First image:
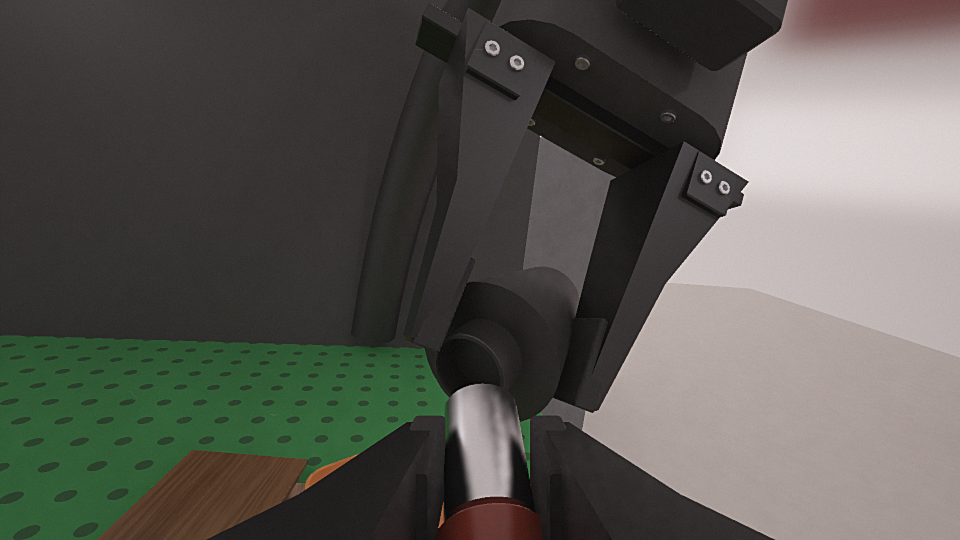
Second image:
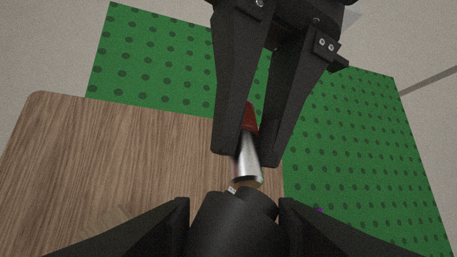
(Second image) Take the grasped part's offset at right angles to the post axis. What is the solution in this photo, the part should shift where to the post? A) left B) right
A
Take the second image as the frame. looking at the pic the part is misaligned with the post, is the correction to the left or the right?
to the left
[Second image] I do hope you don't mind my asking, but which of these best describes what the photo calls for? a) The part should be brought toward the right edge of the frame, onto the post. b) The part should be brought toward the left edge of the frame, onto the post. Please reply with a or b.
b
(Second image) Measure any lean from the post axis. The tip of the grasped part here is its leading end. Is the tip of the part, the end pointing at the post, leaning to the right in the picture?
Yes
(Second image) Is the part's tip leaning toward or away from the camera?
It's leaning away from the camera.
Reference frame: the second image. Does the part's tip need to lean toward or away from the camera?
It needs to lean toward the camera.
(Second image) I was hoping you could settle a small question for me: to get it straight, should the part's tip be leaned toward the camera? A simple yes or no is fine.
Yes
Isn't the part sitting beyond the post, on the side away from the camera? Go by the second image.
No
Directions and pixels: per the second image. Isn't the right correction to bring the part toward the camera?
No
